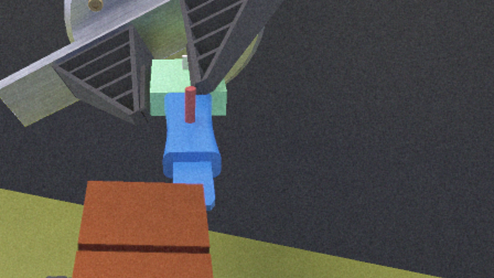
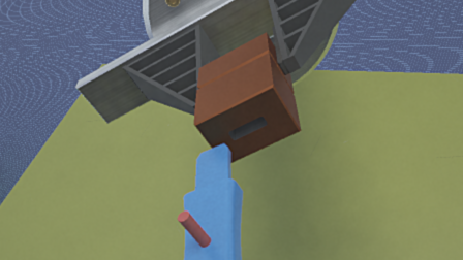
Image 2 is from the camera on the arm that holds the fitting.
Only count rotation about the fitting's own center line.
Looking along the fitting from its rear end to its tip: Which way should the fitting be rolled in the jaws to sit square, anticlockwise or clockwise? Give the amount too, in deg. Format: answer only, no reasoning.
Clockwise, 27°

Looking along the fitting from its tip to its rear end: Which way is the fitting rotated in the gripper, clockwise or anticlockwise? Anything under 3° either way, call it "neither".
Clockwise

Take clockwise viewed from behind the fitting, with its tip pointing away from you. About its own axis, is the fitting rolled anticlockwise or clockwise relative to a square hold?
Anticlockwise
